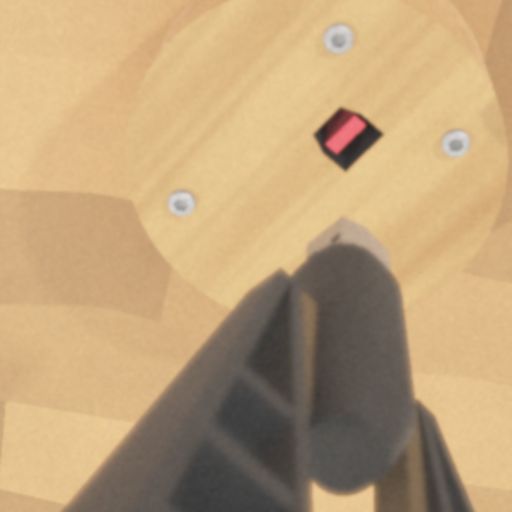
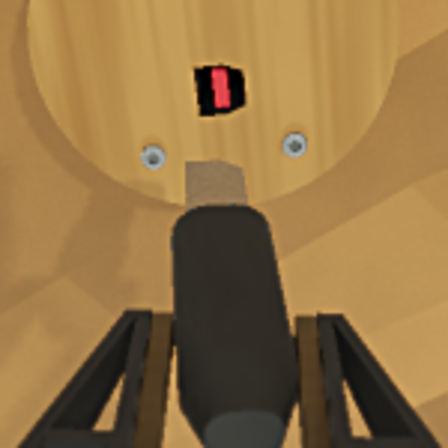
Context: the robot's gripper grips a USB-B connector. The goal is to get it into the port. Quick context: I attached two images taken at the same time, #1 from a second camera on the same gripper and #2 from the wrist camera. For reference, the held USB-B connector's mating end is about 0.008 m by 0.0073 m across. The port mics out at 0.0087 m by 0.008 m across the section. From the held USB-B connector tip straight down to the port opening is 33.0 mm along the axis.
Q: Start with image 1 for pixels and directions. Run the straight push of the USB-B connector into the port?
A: Not yet. Swing the USB-B connector's rear end 8° away from the viewer, pivoting on its tip. Turn it 7° anticlockwise, as seen from its rear end. Then slide it straight in.
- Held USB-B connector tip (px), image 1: [344, 250]
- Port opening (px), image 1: [345, 137]
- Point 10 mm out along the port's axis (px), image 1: [345, 166]
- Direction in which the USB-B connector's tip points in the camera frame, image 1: [0.03, -0.37, 0.93]
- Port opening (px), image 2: [220, 90]
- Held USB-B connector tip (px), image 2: [213, 185]
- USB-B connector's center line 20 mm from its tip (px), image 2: [225, 284]
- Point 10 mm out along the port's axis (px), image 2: [219, 114]
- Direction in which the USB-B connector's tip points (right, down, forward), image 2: [-0.06, -0.57, 0.82]
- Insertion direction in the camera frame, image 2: [0.03, -0.49, 0.87]
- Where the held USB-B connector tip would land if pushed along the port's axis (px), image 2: [219, 90]
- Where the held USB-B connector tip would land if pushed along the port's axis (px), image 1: [346, 138]
